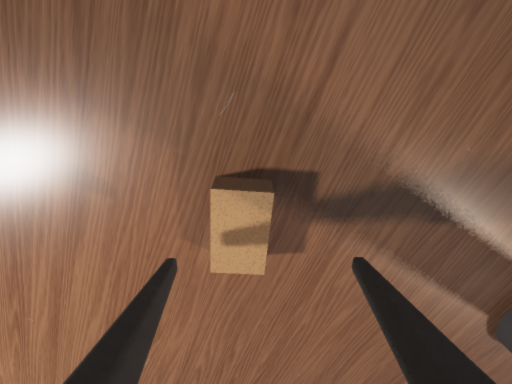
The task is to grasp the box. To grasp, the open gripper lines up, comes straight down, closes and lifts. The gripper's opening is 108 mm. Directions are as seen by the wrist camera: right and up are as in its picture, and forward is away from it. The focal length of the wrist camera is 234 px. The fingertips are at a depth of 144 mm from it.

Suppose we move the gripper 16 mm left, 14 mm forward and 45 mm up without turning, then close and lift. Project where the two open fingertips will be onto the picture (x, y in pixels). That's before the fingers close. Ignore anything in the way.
[160, 190] and [320, 190]

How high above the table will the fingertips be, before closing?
11 mm

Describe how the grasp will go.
It's held firmly, and lifts cleanly.
